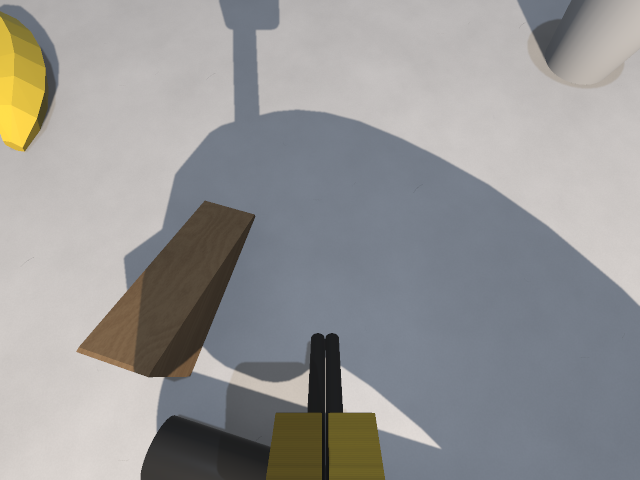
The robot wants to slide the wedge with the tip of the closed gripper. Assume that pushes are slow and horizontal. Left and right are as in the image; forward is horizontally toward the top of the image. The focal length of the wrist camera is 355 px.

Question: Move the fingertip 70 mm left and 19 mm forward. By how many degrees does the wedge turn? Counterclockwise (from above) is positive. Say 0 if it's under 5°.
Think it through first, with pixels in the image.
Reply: The push goes from [325, 339] to [187, 300].
In the image, it goes mostly left.
The center of mass is at [177, 299]. Projected to the push's height, it's at [172, 297].
The push's line passes through the center of mass.
Pushing left, through the center of mass, slides it with almost no turn.
Answer: 0

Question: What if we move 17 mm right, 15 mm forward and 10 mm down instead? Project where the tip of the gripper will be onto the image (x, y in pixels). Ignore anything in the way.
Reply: [357, 311]

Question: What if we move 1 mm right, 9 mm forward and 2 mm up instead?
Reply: [327, 320]

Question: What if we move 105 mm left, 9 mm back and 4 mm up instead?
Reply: [102, 357]
